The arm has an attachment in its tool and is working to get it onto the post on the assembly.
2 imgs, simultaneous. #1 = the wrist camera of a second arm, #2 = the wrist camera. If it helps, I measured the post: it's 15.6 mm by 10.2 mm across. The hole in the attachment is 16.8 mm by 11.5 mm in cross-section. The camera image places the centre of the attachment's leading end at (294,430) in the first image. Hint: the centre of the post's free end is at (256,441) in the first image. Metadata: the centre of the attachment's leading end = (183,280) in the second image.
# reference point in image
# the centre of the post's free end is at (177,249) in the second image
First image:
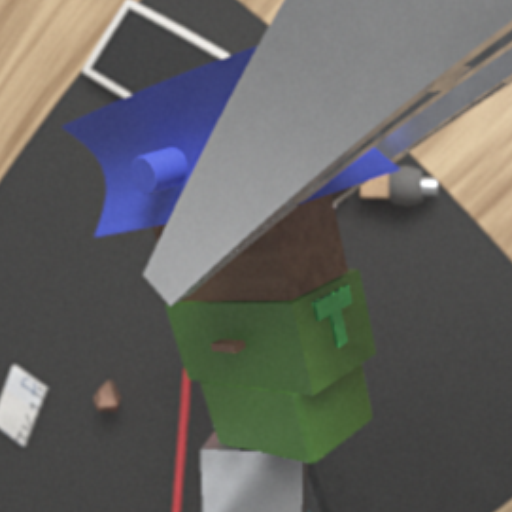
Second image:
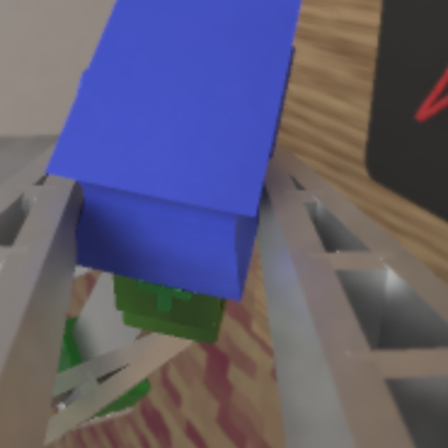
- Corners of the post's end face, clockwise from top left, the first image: (215,430), (308,434), (302,453), (200,449)
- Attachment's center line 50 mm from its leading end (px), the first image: (208,101)
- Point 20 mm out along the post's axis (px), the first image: (255,314)
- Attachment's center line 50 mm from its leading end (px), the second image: (193,67)
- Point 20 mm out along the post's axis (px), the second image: (212,196)
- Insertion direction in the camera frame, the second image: [-0.26, 0.55, 0.79]
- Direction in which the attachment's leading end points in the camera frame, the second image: [-0.01, 0.67, 0.74]
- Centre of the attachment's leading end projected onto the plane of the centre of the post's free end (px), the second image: (179,286)
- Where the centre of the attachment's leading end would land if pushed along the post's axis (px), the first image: (294,447)
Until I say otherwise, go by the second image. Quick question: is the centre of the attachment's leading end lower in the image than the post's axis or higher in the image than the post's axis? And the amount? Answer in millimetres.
Lower, 6.5 mm
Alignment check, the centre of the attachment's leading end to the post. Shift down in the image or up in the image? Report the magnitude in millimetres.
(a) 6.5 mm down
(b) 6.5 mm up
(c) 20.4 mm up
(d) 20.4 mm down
b
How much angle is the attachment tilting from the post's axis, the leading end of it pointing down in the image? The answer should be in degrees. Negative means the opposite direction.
7
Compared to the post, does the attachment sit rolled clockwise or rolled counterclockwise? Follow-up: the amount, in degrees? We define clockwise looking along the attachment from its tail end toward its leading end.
Clockwise, 36°
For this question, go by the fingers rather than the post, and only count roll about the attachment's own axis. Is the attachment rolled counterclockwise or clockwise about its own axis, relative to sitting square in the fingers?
Clockwise
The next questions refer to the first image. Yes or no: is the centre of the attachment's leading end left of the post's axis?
No
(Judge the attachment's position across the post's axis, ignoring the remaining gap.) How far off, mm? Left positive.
-5.9 mm
